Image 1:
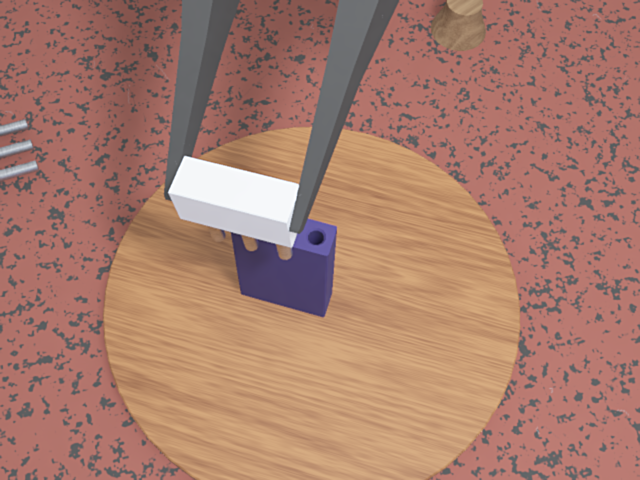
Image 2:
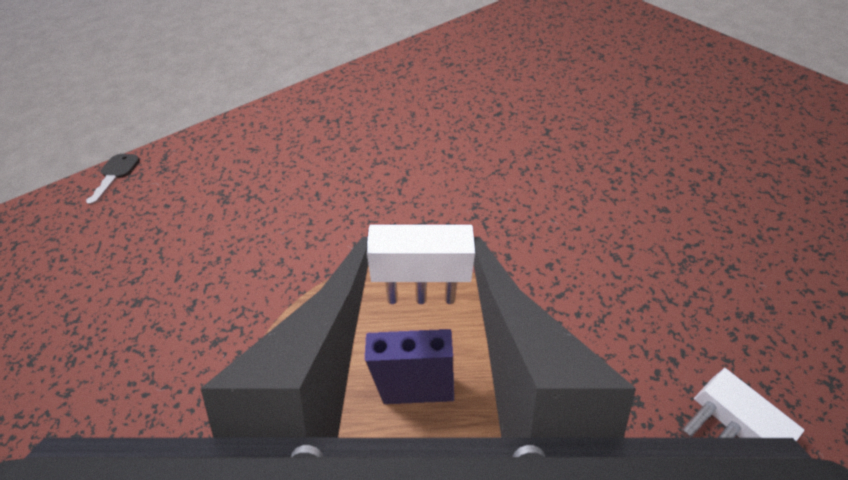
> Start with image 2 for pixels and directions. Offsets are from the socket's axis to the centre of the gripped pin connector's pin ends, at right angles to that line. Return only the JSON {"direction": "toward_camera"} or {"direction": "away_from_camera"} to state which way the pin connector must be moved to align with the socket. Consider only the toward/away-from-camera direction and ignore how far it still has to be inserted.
{"direction": "toward_camera"}
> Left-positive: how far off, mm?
-8.3 mm
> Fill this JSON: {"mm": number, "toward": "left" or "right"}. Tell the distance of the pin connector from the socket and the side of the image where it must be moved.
{"mm": 8.3, "toward": "left"}
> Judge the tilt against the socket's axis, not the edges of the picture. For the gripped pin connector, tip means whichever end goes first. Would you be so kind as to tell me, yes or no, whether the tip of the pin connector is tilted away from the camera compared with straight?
No
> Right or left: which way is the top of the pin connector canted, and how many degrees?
Right, 4.2 degrees
